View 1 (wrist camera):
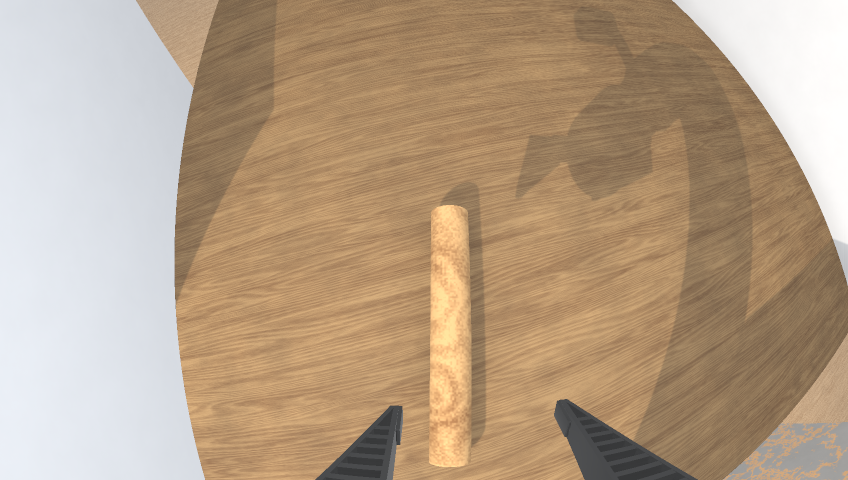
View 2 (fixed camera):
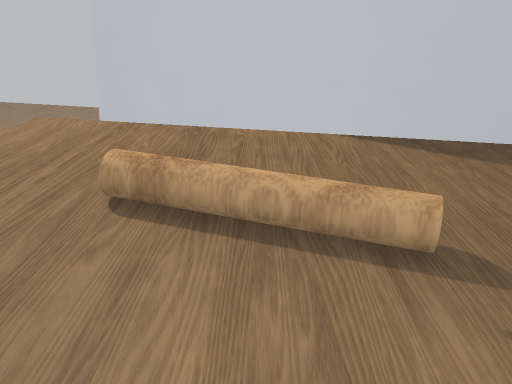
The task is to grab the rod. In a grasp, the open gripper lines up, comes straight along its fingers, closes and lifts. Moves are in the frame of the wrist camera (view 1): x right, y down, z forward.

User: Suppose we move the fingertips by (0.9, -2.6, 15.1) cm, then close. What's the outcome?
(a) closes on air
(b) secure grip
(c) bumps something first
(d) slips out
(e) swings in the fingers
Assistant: b

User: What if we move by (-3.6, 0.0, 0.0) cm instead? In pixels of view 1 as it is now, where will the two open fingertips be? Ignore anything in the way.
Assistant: (320, 408) and (475, 414)

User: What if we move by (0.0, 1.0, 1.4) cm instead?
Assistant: (404, 417) and (543, 412)
